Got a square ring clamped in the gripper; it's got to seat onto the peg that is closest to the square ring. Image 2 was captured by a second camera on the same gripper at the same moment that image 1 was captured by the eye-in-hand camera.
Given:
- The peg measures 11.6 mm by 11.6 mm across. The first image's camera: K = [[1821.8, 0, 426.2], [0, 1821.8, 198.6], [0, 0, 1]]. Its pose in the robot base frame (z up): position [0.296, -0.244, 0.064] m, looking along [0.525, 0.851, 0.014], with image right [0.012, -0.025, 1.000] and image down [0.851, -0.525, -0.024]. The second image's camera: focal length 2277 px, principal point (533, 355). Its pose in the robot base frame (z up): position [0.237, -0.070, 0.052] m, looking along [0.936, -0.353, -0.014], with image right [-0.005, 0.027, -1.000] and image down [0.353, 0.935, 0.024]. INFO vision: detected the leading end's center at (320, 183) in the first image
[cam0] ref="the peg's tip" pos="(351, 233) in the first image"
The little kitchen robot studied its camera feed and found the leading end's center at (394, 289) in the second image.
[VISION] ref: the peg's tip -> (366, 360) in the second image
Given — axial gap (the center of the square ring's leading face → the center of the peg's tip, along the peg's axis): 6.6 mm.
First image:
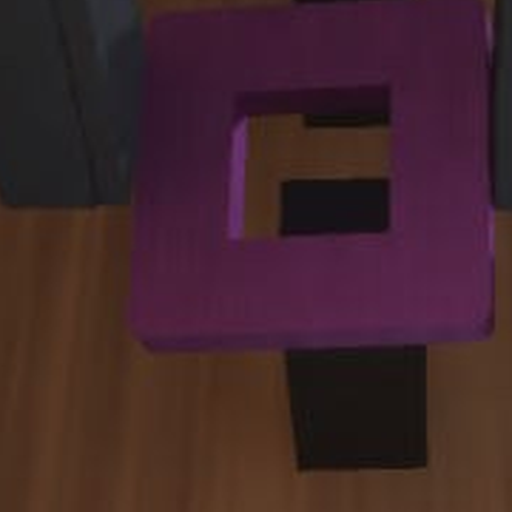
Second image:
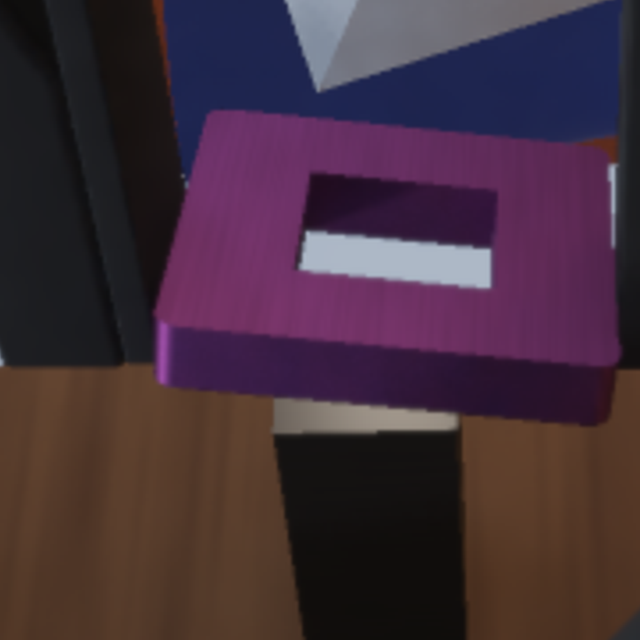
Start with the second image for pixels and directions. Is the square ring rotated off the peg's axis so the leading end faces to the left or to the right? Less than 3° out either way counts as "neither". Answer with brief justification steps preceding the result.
Leading end at (394, 289)
10 mm back along its center line: (407, 148)
If it were straight, that would be at (385, 177)
The difference has a component of 24.6 px to the right
At about 16.81 px/mm, that's 24.6 / 16.81 = 1.5 mm
Its rear end leans asin(1.5 / 10) = 9° that way, so its leading end points to the left
So: Left
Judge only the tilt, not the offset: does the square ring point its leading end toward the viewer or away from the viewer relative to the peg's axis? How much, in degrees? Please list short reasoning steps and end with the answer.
If it were straight, the square ring would be seen about 41° from end-on
It's seen about 58° from end-on
Its rear end leans 58 - 41 = 17° away from the viewer, so its leading end points toward the viewer
So: 17° toward
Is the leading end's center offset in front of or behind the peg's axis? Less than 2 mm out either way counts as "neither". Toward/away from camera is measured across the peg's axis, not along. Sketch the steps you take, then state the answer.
The second image: leading end at (394, 289), peg at (366, 360)
The first image: leading end at (320, 183), peg at (351, 233)
Let g be the gap along the axis, d the offset away from the second image's camera, and s the offset to the right in the second image
s ≈ 2.2 mm
In the second image it looks 4.3 mm out along the axis: 0.64 g + 0.77 d - 0.01 s = 4.3
In the first image it looks 4.0 mm out along the axis: 0.62 g - 0.78 d - 0.03 s = 4.0
Solving: g = 6.7 mm, d = 0.1 mm
So: neither
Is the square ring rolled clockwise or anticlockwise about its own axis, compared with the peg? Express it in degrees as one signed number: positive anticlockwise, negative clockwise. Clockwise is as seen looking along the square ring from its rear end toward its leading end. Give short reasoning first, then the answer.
Across its leading end, its midline runs from (180, 268) to (605, 309)
Matched to the peg, that would run from (179, 273) to (604, 304)
So it's rolled about 3° clockwise
So: -3
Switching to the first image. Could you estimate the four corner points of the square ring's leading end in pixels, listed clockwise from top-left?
(161, 38), (491, 20), (495, 342), (141, 355)
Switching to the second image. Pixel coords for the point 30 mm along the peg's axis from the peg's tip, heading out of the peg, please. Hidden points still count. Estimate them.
(332, 10)
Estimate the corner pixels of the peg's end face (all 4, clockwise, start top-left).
(280, 295), (455, 290), (456, 429), (272, 433)
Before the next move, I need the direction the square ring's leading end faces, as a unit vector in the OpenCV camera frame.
[-0.11, 0.83, 0.55]
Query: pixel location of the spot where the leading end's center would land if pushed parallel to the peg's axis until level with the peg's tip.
(399, 356)
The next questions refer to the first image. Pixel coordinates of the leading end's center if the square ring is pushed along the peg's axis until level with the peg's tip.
(324, 237)
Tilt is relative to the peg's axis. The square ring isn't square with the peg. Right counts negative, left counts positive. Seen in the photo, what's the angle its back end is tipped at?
8°
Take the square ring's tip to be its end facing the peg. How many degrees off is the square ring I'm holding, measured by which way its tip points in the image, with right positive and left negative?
8°
